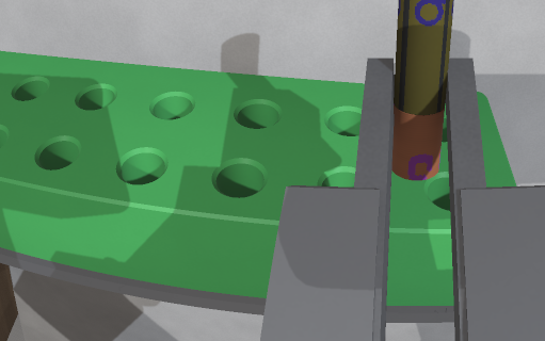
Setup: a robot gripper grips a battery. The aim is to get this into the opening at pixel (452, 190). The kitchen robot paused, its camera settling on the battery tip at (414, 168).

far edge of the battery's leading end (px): (418, 157)
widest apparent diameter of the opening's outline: 48 px
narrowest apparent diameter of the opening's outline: 33 px
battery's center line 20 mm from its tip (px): (420, 84)
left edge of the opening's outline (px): (428, 185)
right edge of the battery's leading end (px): (437, 171)
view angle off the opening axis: 46 degrees
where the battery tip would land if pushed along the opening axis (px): (402, 235)
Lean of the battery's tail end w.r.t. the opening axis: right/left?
left
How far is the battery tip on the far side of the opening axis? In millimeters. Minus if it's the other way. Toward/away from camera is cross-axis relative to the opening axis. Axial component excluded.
-20
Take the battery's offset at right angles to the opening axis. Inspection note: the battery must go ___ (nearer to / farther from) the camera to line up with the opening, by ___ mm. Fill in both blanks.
Farther from, 20 mm
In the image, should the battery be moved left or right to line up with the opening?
Right
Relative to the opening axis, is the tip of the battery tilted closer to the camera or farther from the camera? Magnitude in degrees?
9 degrees closer
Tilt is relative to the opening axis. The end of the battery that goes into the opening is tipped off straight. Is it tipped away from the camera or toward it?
toward
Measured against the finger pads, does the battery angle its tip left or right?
left
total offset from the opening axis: 22 mm
